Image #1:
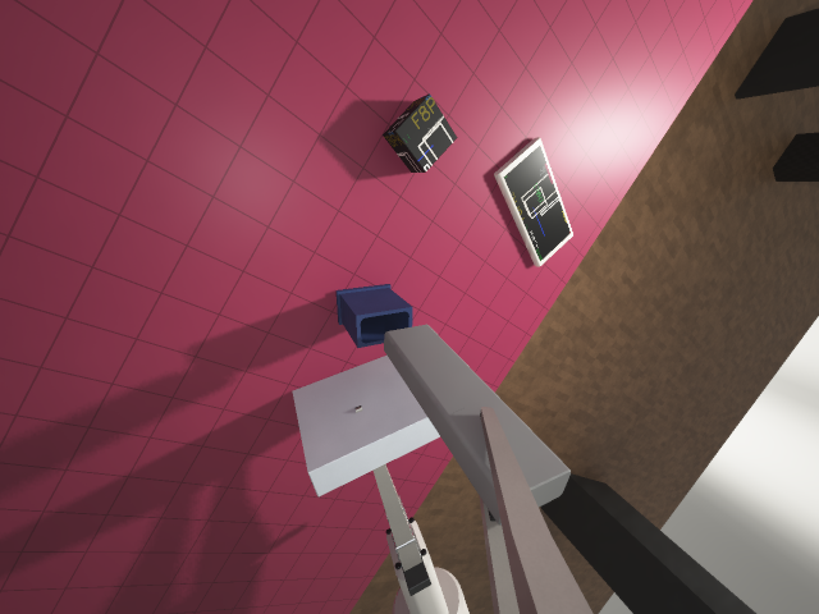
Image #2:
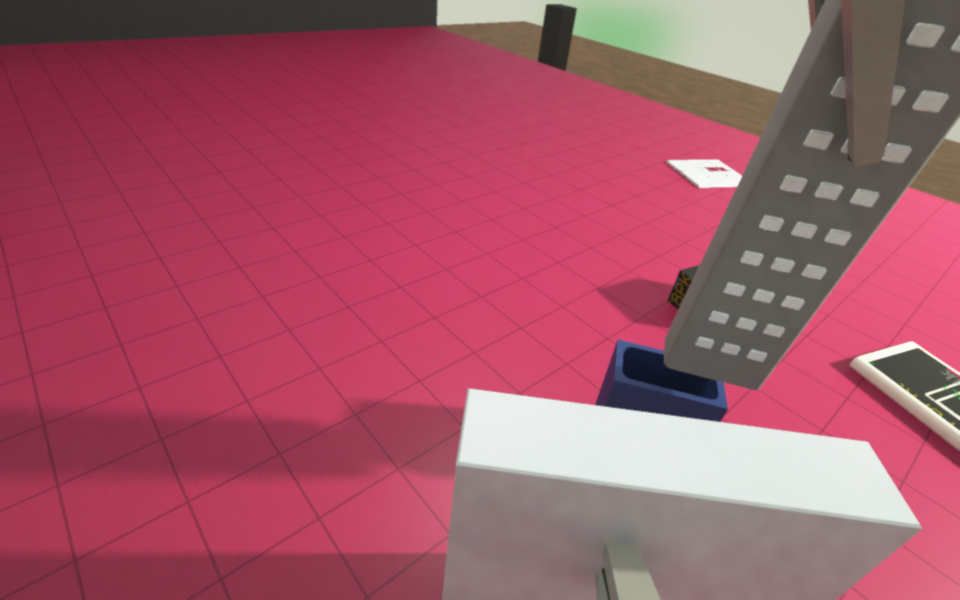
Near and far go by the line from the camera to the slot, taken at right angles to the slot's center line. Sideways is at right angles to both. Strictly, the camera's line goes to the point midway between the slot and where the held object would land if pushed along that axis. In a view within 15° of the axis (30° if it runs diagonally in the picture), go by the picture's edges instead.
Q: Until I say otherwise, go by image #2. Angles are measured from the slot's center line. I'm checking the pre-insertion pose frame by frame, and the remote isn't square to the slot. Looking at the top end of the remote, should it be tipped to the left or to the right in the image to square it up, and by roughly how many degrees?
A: To the left, about 2.1°
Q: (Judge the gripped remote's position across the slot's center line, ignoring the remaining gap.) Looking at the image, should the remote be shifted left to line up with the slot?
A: Yes
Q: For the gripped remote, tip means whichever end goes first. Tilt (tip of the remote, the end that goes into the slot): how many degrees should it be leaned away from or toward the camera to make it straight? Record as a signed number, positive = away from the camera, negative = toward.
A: -5.2°
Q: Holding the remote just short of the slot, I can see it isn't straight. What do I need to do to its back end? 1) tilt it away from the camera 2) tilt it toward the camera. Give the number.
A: 1
